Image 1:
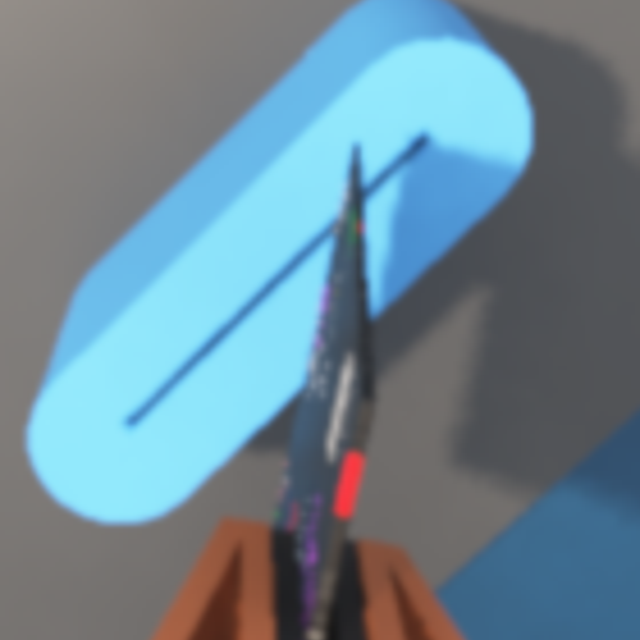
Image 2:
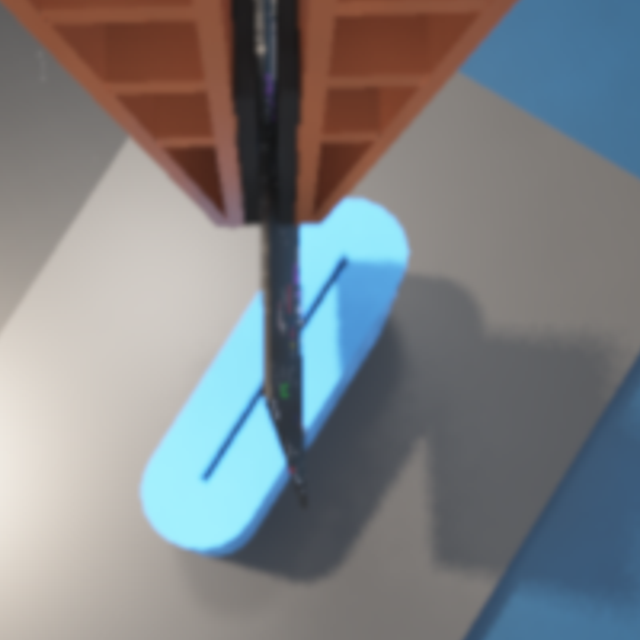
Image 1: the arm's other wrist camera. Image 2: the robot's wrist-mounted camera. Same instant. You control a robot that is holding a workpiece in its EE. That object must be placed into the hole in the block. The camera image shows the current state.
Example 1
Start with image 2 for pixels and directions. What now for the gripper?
Tilt the workpiece's tail end 4° right and 3° down in the image, pivoting on its tip. Twist it 33° clockwise, as seen from its tail end. Shift the workpiece 4.7 mm left and 3.2 mm up in the image. Then guide it straight in.
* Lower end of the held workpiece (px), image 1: [310, 366]
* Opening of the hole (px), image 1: [274, 286]
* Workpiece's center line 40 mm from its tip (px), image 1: [300, 505]
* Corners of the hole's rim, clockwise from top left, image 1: [130, 419], [420, 137], [427, 144], [137, 426]
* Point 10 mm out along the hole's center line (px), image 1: [275, 313]
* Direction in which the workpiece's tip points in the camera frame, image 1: [0.05, -0.23, 0.97]
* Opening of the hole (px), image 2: [276, 367]
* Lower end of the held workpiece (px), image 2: [301, 365]
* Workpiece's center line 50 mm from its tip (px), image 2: [284, 272]
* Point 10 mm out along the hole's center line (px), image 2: [275, 356]
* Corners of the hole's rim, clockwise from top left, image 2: [341, 258], [347, 262], [209, 477], [204, 474]
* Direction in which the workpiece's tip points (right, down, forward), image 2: [0.09, 0.13, 0.99]
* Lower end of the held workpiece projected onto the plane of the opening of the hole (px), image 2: [299, 383]
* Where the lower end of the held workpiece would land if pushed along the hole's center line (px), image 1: [305, 316]
